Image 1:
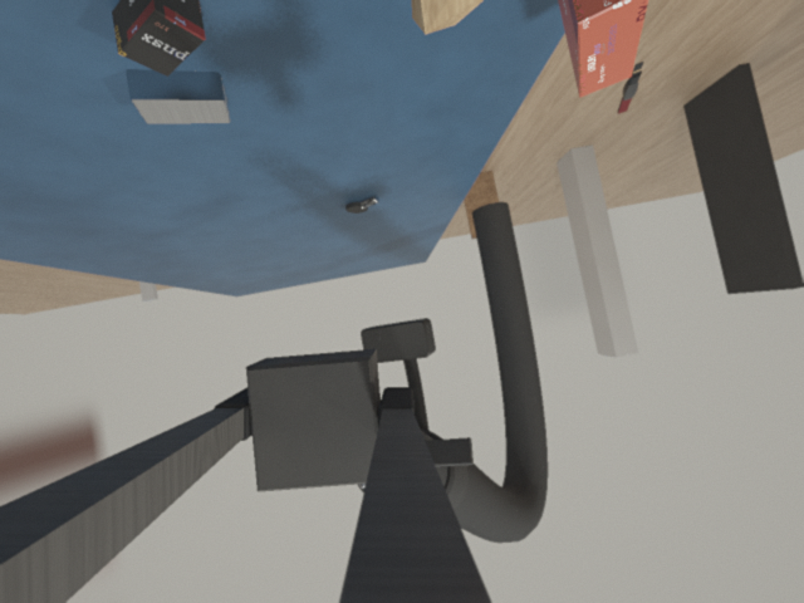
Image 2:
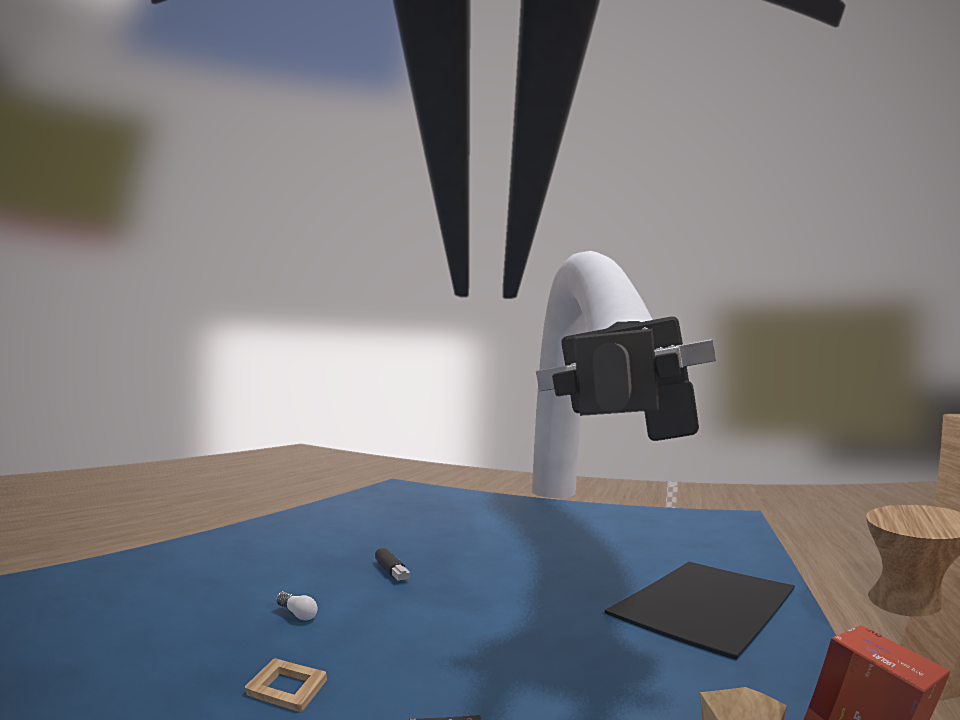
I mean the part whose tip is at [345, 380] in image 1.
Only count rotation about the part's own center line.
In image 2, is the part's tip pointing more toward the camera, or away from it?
Toward
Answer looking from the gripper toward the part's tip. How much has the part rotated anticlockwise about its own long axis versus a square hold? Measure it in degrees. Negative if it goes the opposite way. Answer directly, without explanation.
5
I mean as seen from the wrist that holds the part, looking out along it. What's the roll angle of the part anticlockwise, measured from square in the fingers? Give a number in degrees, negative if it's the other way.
5
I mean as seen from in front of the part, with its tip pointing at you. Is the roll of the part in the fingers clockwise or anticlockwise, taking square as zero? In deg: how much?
Clockwise, 5 degrees
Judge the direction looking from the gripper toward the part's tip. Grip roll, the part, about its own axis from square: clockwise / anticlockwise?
Anticlockwise
